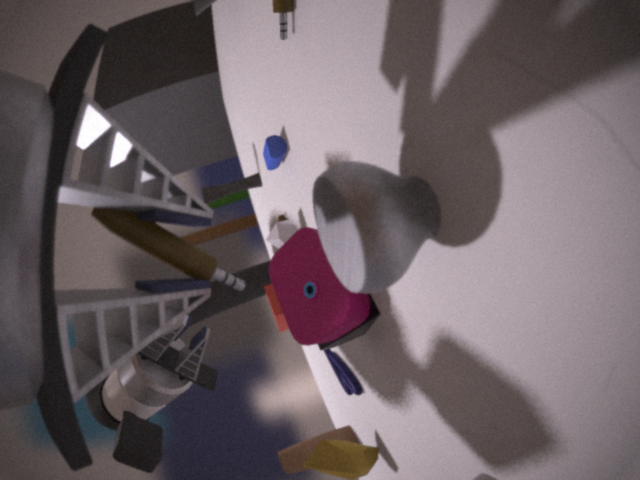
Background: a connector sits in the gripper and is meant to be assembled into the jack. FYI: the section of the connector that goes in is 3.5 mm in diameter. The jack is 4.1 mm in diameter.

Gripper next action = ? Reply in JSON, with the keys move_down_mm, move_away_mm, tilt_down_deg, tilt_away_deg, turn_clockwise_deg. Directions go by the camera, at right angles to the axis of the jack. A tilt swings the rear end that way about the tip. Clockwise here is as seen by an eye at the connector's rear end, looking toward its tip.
{"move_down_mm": 0.0, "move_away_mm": 0.8, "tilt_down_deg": 19, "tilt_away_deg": -1, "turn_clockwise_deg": 0}

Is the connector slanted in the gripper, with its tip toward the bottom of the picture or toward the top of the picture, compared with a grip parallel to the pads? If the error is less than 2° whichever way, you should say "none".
Down

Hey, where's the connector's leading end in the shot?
(243, 286)

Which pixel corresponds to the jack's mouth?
(309, 289)

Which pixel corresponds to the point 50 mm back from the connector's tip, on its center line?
(108, 213)

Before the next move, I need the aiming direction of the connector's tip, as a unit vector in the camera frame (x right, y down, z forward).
[0.61, 0.46, 0.64]

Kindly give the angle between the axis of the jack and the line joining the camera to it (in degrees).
42°

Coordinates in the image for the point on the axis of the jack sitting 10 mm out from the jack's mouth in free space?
(293, 289)

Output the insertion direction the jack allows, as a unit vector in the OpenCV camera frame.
[0.64, 0.16, 0.75]

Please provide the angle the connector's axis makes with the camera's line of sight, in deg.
59°

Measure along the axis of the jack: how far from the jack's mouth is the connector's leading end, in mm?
34.9 mm

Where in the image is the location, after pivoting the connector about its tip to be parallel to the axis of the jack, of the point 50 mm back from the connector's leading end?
(91, 272)

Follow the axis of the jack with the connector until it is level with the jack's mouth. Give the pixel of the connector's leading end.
(311, 289)
